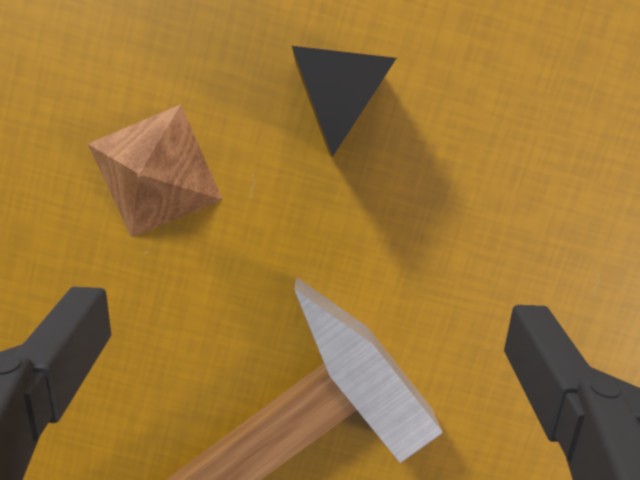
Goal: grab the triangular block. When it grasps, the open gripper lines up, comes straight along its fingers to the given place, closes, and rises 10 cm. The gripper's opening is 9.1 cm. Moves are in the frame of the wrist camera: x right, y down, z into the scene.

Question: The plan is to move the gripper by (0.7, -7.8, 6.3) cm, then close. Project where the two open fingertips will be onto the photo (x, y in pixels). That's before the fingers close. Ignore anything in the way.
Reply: (198, 57) and (465, 69)

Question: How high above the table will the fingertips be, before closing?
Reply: 3.4 cm

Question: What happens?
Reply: It's held firmly, and lifts cleanly.

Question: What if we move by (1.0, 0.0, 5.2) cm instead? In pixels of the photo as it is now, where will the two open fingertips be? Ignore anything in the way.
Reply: (200, 291) and (484, 303)

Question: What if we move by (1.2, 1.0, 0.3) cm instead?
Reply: (165, 352) and (552, 367)

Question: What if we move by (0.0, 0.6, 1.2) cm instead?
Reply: (128, 328) and (491, 343)

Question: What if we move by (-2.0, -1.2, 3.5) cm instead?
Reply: (84, 255) and (397, 268)

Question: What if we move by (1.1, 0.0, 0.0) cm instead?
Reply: (158, 312) and (556, 328)

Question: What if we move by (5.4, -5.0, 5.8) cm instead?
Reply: (337, 140) and (611, 152)
